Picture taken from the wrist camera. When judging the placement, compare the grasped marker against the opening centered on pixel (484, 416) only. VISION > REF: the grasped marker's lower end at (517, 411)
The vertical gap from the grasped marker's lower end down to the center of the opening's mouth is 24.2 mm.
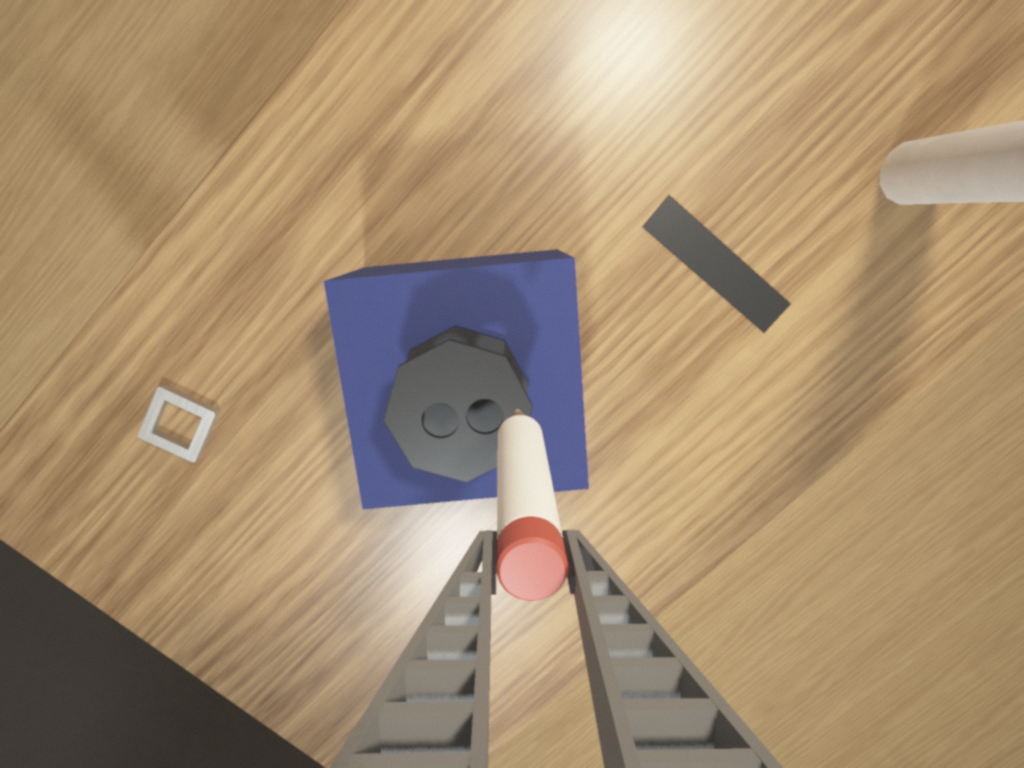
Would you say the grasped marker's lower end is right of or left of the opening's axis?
Right

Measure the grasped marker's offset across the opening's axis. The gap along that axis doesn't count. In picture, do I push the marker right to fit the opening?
No

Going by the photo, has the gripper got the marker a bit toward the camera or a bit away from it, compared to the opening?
A bit toward the camera, 11 mm.

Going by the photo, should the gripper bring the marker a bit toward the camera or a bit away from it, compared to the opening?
A bit away from the camera, 11 mm.
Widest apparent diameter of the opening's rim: 38 px
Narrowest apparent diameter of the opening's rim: 35 px
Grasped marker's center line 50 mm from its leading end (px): (521, 449)
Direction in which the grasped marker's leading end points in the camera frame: [-0.02, -0.26, 0.96]
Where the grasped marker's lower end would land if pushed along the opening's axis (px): (516, 397)
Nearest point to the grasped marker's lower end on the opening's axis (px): (483, 432)
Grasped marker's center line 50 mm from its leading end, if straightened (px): (521, 449)
